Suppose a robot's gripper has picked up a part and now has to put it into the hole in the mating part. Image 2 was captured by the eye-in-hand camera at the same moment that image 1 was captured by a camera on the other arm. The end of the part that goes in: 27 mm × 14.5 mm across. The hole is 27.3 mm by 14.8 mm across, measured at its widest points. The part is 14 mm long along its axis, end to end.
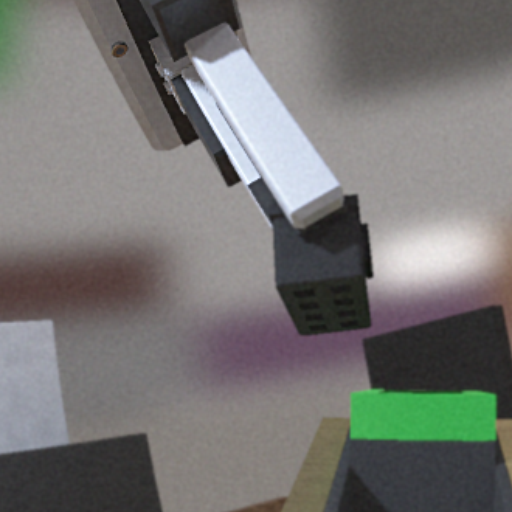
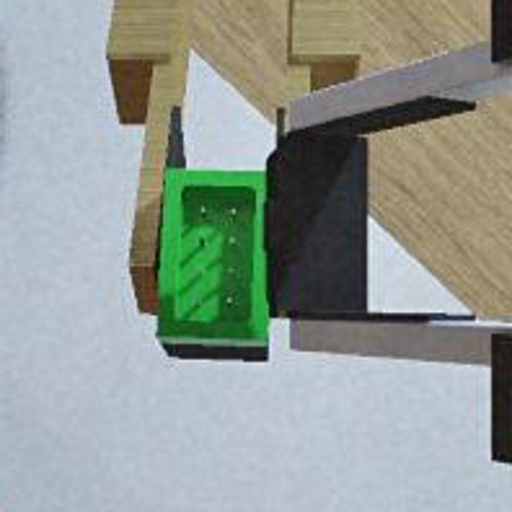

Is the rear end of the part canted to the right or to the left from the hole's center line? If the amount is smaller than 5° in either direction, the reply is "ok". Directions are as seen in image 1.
left
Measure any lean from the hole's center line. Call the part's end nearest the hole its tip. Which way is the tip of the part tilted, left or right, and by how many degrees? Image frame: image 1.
Right, 8 degrees
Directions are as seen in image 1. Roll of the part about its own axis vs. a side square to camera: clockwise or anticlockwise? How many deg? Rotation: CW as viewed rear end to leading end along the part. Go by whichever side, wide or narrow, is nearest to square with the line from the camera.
clockwise, 4°
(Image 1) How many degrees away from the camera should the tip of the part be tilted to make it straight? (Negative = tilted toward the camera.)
13°
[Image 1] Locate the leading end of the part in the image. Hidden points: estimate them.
(328, 310)
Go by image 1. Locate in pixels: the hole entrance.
(423, 392)
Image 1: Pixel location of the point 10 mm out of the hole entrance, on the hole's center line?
(424, 334)
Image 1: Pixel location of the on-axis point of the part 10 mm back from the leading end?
(323, 258)
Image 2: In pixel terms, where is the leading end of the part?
(306, 230)
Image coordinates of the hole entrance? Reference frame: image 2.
(215, 252)
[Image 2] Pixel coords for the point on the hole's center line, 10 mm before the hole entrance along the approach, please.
(212, 237)
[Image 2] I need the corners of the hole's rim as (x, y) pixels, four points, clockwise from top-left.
(181, 184), (256, 186), (251, 323), (173, 320)
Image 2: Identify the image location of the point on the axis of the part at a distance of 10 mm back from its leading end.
(317, 225)
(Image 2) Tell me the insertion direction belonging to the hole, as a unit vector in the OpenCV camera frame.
[0.09, 0.23, 0.97]
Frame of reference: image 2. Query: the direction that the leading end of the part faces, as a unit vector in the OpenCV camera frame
[-0.06, 0.00, 1.00]
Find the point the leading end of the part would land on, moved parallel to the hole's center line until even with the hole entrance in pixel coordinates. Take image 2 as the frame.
(303, 251)
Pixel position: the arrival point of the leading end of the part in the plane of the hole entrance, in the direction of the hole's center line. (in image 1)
(326, 389)
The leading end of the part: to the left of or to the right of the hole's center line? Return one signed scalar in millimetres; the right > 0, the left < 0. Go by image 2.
16.9
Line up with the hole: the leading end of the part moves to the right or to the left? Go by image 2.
left
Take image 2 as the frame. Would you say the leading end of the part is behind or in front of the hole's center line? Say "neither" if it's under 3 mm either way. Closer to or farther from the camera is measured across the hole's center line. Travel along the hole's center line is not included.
neither
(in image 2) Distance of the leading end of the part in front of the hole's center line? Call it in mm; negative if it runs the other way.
0.7
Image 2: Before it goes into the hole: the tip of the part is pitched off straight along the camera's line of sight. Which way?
Away from the lens
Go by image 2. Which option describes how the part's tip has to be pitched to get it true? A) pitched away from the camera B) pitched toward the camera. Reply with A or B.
B
